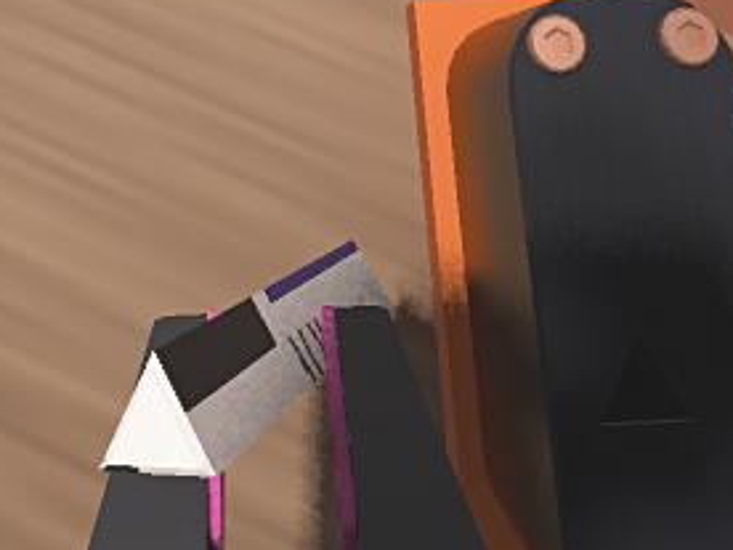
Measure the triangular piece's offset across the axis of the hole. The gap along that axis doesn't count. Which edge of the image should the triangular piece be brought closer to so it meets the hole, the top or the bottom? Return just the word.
bottom

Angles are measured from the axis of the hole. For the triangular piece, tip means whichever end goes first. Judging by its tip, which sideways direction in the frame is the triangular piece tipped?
Right

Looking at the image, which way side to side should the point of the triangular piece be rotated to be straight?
Left

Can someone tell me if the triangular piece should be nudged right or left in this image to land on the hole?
It should be nudged right.

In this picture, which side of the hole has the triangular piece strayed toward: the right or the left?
It has strayed toward the left.

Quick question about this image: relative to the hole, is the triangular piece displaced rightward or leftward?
It's displaced leftward.
